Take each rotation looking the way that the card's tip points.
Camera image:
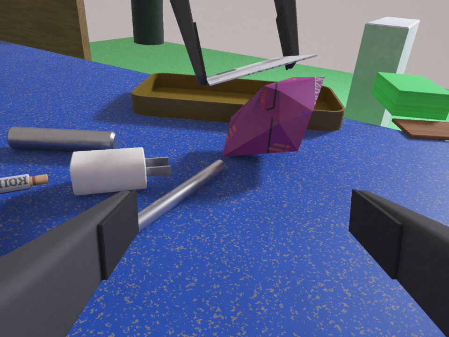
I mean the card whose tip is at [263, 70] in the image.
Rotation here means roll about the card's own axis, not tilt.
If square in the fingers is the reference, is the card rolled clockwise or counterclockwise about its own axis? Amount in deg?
clockwise, 5°
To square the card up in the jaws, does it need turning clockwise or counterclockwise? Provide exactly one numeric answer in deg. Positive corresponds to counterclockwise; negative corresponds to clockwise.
5
